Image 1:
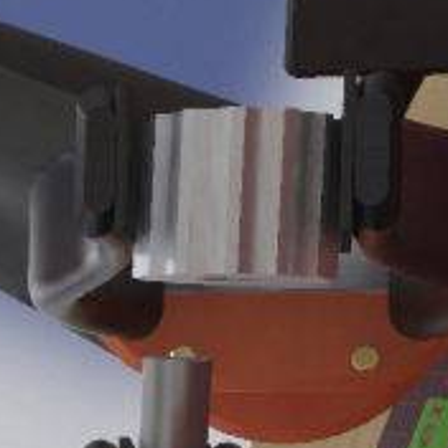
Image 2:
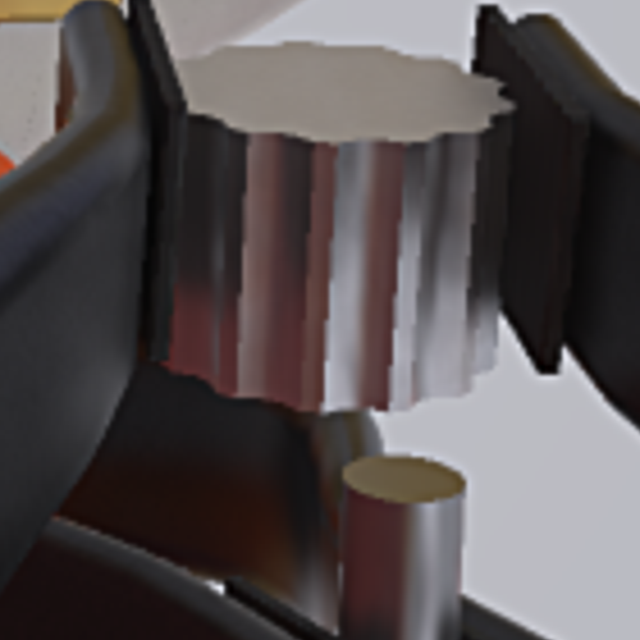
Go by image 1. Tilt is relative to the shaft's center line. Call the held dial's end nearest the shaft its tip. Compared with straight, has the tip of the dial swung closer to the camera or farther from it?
closer
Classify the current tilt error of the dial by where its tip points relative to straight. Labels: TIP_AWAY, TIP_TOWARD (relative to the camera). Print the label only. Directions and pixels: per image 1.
TIP_TOWARD
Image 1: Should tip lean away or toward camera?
away
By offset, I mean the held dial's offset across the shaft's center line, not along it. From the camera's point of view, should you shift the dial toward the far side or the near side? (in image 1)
The far side
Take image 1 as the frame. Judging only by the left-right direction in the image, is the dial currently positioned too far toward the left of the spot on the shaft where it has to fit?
No
